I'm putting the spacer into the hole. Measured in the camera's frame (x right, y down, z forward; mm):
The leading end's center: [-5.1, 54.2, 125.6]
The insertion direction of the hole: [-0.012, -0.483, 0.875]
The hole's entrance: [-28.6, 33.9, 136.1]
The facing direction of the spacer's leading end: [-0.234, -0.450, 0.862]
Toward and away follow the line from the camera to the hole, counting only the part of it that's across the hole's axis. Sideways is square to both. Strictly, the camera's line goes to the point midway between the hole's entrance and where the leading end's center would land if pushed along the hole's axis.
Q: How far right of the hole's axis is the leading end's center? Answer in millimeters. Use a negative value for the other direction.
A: 25

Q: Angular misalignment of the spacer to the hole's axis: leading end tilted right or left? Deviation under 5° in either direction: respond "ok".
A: left

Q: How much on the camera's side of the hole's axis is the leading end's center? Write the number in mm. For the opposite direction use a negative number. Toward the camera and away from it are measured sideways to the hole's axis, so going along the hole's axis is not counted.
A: -9

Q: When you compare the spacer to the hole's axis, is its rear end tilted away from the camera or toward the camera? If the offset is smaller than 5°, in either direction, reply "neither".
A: neither
